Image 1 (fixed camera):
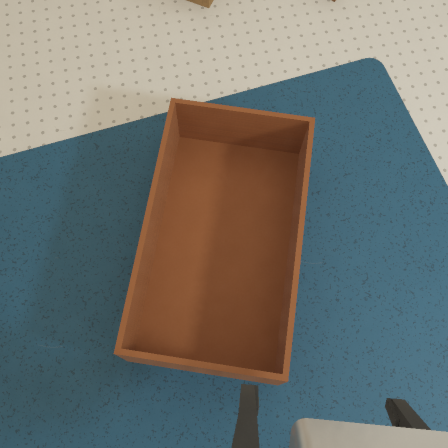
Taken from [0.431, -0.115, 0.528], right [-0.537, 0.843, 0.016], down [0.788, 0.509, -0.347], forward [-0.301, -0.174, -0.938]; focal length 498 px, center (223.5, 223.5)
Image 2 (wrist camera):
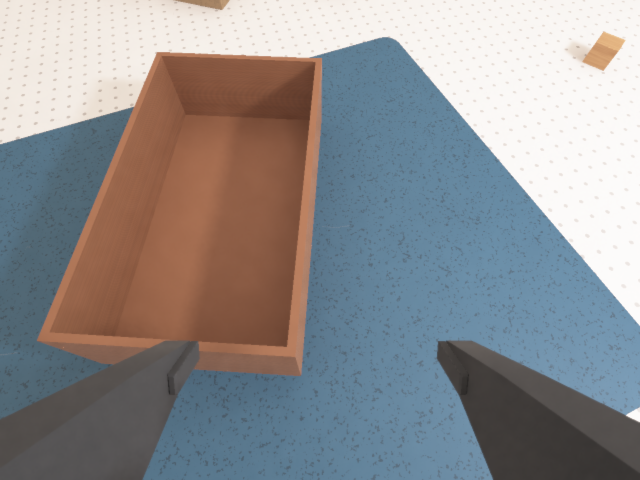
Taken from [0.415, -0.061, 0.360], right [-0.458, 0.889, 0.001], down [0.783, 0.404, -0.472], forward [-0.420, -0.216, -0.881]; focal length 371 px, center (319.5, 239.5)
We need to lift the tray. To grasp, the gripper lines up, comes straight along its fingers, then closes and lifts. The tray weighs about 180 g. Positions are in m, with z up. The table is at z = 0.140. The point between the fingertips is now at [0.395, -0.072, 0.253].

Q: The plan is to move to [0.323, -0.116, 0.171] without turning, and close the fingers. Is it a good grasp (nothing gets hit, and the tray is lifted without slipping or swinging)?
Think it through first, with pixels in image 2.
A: Open fingertips: [251, 232] and [365, 232]
Their height above the table: 0.031 m
Way in: clear.
The fingers overlap it by 0.033 m from their tips.
Width at the pads: 0.004 m
Once gripped, the pads press on it head-on.
Weight: about 180 g
Center of mass: [224, 204]
The pads can hold that.
Answer: Yes

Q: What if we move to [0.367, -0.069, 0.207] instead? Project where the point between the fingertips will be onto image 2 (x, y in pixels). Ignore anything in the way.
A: [356, 314]

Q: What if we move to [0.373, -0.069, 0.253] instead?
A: [360, 287]

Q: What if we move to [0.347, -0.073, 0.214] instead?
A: [366, 264]

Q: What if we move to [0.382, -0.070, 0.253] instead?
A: [344, 309]
